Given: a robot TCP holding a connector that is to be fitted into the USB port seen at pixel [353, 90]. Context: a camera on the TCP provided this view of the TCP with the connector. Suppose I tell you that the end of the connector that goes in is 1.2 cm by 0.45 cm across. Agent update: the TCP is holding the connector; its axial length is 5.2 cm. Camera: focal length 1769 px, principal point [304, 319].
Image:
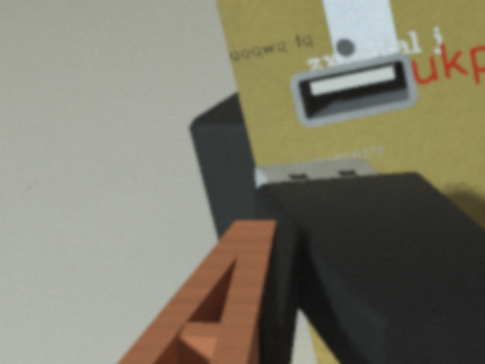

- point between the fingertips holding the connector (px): [414, 267]
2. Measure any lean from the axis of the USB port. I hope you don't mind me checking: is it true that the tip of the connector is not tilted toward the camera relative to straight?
Yes
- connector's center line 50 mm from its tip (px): [458, 341]
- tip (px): [309, 181]
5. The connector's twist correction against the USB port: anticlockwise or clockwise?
The twist correction is anticlockwise.
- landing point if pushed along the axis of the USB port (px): [315, 135]
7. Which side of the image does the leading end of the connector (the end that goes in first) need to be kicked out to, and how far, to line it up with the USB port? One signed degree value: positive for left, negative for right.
-16°
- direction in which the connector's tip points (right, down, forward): [-0.24, -0.33, 0.91]
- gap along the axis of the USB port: 16.2 mm
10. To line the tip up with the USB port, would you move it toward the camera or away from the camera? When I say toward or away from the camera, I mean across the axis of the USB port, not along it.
toward
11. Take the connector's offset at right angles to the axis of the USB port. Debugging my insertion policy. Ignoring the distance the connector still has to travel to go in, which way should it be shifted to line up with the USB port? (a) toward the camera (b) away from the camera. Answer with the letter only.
a
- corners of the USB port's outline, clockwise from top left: [297, 80], [402, 59], [410, 99], [306, 120]
